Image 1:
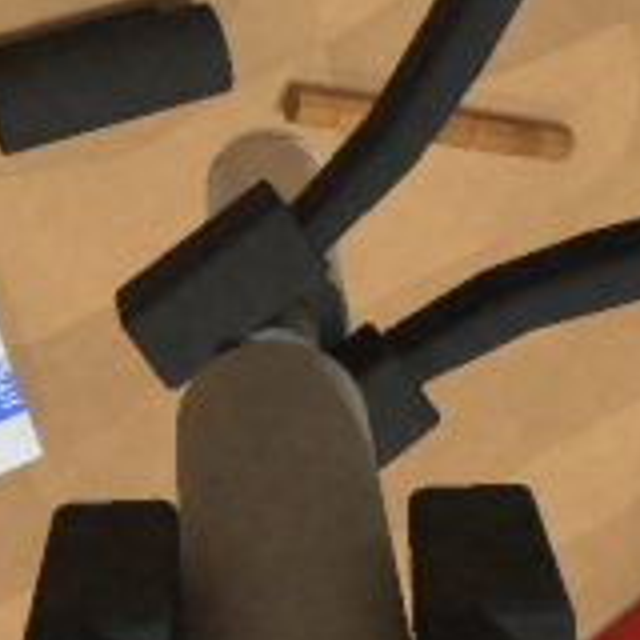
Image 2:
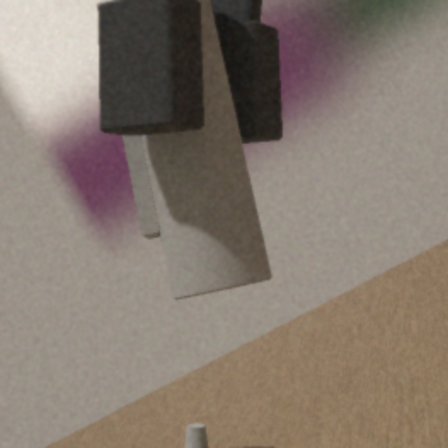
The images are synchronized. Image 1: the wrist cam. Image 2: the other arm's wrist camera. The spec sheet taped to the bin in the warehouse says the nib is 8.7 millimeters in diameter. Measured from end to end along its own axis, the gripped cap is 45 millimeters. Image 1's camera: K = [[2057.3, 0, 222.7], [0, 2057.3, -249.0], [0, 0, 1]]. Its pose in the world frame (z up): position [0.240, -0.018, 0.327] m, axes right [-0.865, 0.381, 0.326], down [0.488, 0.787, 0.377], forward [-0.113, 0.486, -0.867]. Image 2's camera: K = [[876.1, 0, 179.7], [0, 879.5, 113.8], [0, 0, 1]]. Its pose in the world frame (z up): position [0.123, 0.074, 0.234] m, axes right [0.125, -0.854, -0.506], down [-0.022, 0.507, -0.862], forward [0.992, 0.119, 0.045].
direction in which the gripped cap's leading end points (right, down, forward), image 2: [0.21, 0.96, -0.19]
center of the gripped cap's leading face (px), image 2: x=223, y=289
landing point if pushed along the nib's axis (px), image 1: x=269, y=344
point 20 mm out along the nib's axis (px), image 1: x=278, y=499
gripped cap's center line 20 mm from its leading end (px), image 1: x=290, y=593
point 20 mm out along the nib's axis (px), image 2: x=191, y=279
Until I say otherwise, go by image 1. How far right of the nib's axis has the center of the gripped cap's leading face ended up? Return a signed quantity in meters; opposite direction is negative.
-0.0004
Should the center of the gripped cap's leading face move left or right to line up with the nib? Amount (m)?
right, 0.0004 m
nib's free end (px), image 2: x=196, y=425
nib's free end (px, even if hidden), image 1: x=275, y=403
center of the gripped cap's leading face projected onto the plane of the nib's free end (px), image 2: x=227, y=428
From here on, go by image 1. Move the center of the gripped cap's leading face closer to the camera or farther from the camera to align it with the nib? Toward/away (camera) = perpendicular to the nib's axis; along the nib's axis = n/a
farther
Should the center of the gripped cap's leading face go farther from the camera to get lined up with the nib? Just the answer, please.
yes
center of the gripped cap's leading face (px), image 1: x=271, y=425
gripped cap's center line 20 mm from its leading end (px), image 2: x=192, y=149
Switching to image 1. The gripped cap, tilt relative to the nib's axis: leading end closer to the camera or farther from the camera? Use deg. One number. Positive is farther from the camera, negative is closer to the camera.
-11
